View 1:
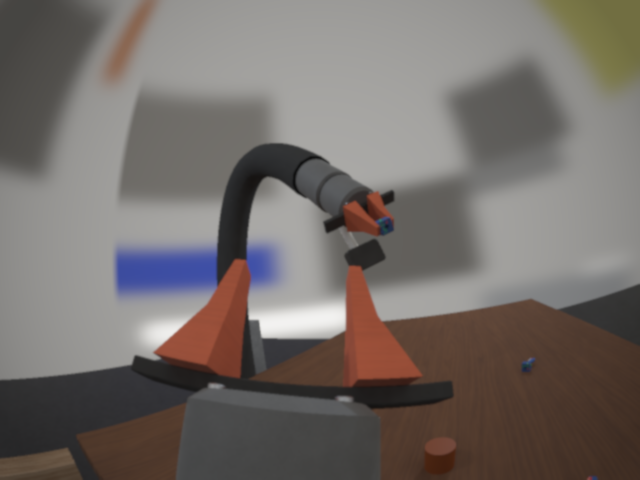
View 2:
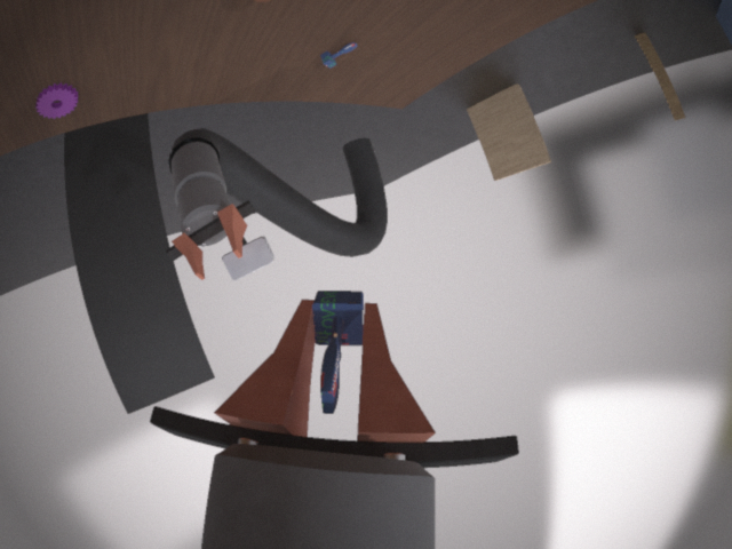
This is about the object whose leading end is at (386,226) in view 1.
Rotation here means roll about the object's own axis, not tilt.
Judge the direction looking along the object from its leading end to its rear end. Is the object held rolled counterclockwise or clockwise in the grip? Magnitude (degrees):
Clockwise, 2°
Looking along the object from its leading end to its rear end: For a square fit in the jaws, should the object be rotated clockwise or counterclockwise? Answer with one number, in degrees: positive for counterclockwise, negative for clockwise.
2
